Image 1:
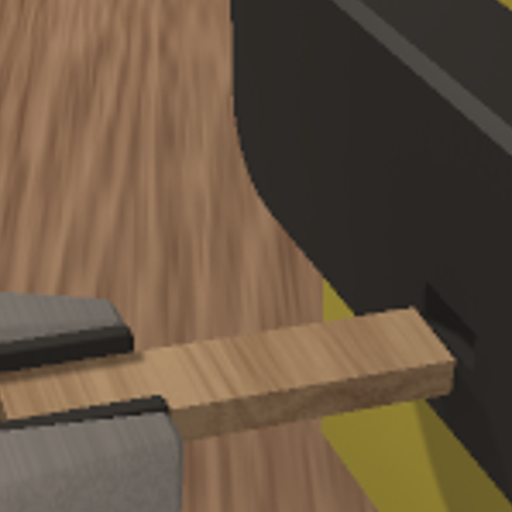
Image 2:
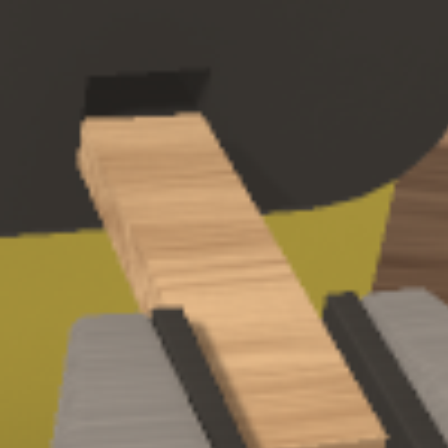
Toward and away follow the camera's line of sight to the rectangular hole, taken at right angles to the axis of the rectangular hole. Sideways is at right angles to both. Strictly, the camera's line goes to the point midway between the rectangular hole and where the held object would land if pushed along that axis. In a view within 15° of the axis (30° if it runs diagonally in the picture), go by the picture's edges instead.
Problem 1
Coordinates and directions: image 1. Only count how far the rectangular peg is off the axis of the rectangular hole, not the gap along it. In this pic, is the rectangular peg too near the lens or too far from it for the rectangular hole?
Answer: Too far
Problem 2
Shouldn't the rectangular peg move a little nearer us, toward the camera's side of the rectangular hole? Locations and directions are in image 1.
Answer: Yes
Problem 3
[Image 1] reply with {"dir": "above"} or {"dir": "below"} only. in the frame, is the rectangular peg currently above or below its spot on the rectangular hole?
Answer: {"dir": "below"}
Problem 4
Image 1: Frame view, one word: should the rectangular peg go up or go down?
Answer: up
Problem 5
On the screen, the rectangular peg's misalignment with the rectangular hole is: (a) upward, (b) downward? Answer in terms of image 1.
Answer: (b) downward
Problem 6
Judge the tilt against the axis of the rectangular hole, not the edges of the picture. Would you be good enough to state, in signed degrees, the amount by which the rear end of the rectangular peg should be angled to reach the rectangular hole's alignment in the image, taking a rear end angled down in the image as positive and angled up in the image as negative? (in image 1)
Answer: +5°
